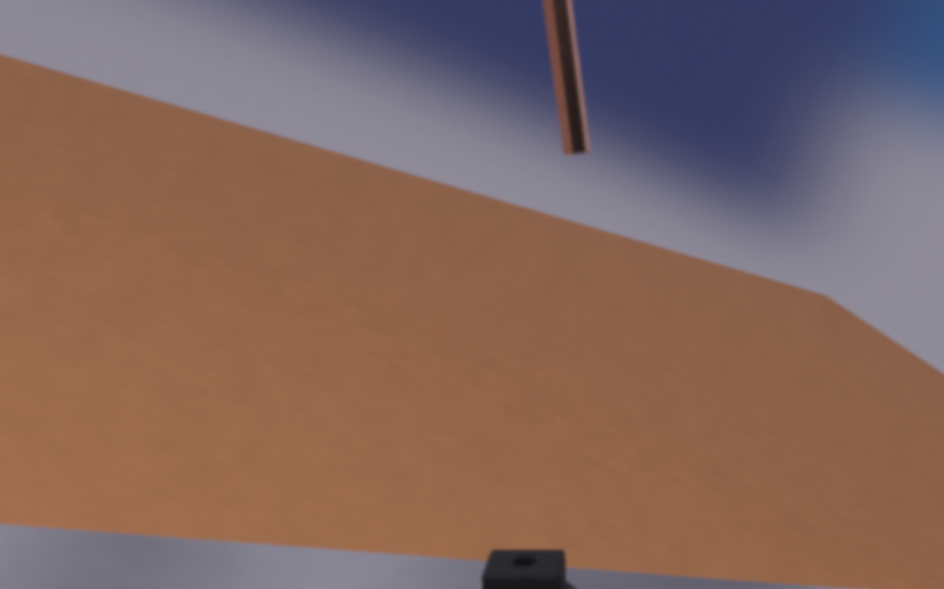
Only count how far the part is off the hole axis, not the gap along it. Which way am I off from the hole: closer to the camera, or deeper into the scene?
Closer to the camera.

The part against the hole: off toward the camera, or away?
toward the camera

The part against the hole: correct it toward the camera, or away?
away

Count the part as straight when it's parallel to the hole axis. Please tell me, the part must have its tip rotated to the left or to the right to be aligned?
To the left.

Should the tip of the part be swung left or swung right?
It should be swung left.

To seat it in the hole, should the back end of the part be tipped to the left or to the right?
right

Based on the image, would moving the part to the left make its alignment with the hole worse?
No
